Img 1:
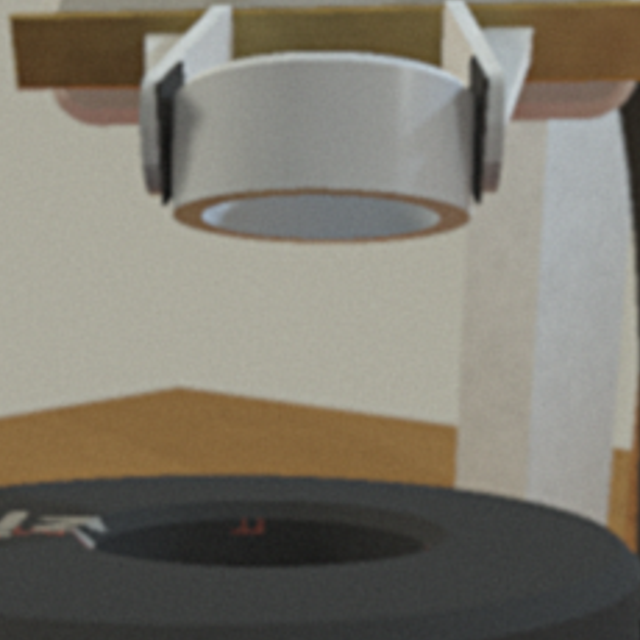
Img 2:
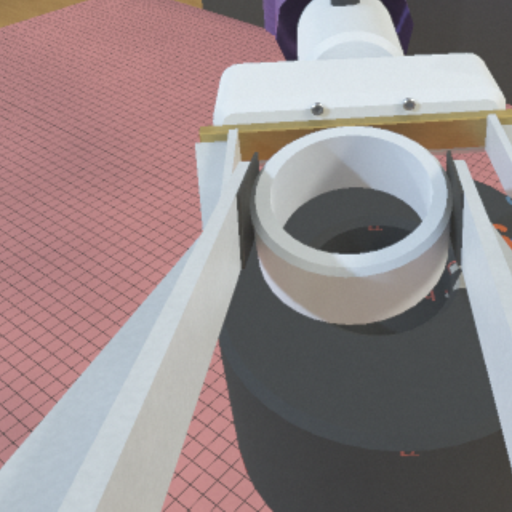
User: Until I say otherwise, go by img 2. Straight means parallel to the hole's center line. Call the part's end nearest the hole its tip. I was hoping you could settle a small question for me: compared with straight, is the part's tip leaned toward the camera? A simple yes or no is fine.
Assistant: No
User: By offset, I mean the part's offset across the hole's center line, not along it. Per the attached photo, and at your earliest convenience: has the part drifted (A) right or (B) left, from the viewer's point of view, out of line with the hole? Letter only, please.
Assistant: B
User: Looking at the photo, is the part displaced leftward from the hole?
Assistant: Yes
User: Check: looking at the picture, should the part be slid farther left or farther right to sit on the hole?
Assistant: Farther right
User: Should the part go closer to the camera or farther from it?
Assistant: Farther
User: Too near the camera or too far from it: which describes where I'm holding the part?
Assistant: Too near the camera.
